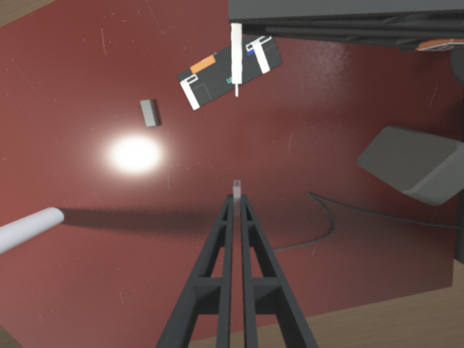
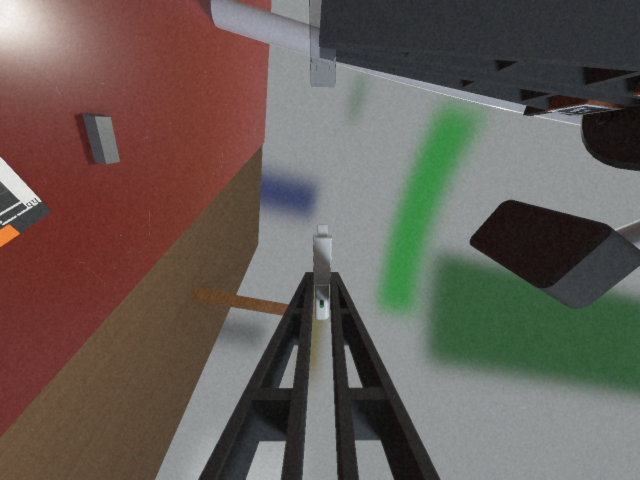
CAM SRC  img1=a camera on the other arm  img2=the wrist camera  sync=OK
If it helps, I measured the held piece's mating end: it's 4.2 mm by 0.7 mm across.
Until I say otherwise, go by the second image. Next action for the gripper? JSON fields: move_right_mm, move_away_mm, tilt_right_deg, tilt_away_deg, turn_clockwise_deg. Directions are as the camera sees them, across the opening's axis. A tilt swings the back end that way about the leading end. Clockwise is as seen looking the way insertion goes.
{"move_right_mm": 0.0, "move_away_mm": -0.1, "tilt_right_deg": 0, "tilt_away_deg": 0, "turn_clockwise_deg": 0}
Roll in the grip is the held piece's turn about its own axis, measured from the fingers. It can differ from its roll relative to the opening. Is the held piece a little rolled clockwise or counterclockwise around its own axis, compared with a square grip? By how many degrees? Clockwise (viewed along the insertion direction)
Can't tell exactly from this view: somewhere between 28° clockwise and 8° counterclockwise. A closer look or another angle would help.
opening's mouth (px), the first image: (237, 183)
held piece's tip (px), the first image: (236, 96)
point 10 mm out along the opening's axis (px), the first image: (237, 169)
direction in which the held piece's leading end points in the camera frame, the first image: [0.00, 0.88, 0.48]
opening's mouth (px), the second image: (322, 85)
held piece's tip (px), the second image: (322, 224)
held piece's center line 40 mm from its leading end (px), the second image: (321, 301)
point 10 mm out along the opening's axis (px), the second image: (322, 119)
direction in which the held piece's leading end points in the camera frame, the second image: [0.02, -0.92, -0.39]
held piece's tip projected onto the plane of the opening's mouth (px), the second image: (322, 85)
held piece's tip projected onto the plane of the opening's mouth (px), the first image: (236, 183)
